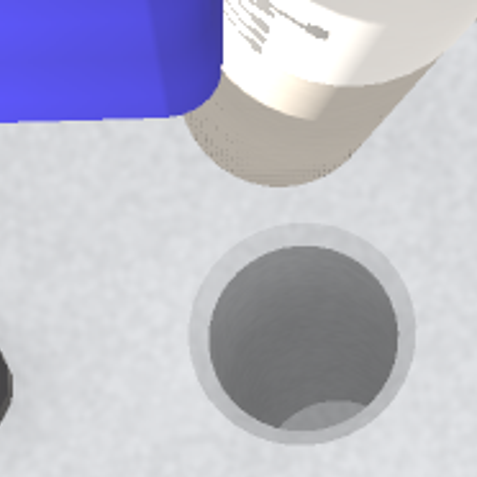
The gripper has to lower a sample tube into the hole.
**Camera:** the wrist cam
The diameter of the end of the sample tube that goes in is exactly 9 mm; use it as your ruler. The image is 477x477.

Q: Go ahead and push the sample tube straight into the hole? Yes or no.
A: No. Tilt the sample tube's top 4 degrees left and 15 degrees away from the camera, pivoting on its tip. Move the sample tube 1.5 mm left and 3.4 mm towards the camera. Then guide it straight in.

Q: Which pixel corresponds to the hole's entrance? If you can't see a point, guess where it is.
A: [302, 333]

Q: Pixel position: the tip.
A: [278, 86]

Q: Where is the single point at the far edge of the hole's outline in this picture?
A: [281, 242]

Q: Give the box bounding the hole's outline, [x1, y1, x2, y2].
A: [207, 240, 397, 427]

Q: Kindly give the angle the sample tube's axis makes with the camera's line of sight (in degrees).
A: 7 degrees

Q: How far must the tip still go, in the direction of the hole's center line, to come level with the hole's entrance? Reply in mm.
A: 29.1 mm

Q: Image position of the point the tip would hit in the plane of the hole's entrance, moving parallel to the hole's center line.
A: [315, 268]

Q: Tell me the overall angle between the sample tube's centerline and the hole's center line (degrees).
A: 15 degrees
